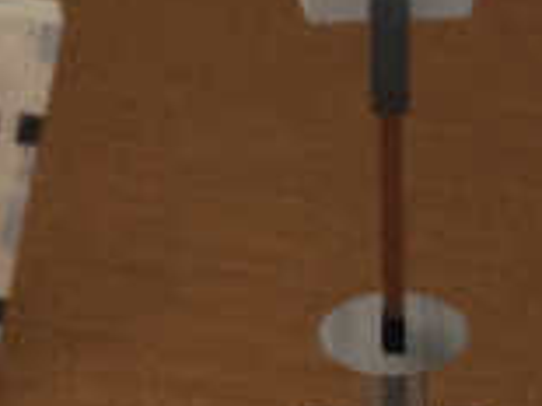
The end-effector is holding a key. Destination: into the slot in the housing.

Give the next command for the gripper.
It's lined up and straight, so guide it straight in.
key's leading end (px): (393, 312)
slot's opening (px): (393, 332)
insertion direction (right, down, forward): [0.05, 0.92, 0.39]
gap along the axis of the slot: 2 mm
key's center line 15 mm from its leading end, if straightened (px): (390, 157)
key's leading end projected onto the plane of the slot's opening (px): (393, 332)
